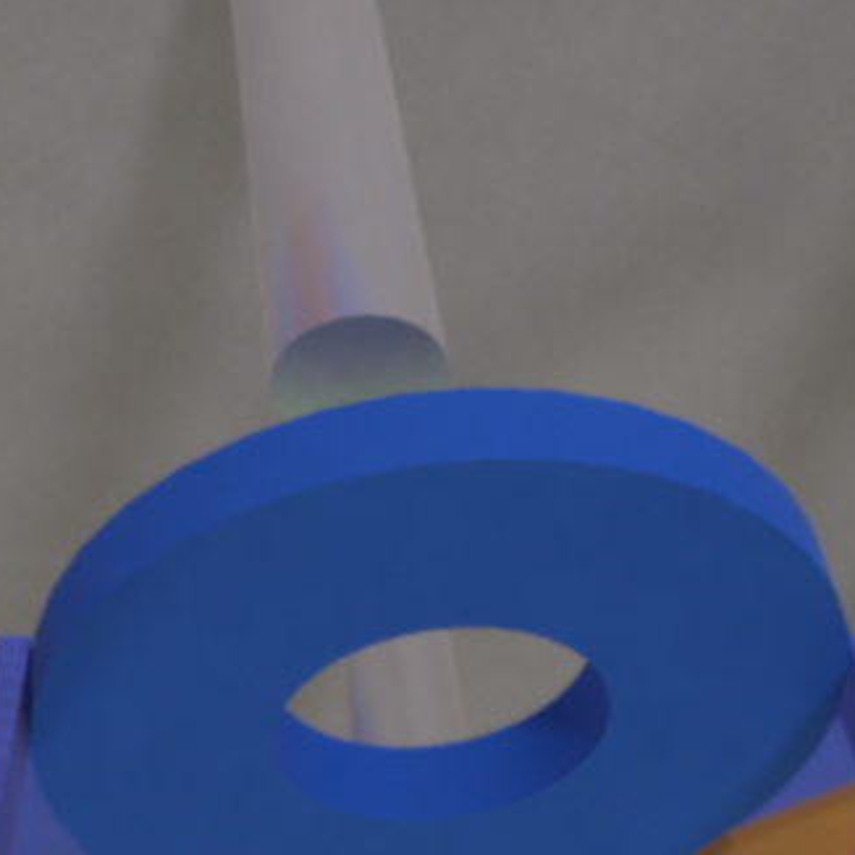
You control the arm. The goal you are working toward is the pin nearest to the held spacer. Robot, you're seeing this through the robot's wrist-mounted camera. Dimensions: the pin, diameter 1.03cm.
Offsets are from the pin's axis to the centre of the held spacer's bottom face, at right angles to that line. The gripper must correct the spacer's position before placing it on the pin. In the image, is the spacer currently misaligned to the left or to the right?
To the right
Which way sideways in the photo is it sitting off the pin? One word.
right
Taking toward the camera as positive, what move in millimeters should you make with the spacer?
1.9 mm
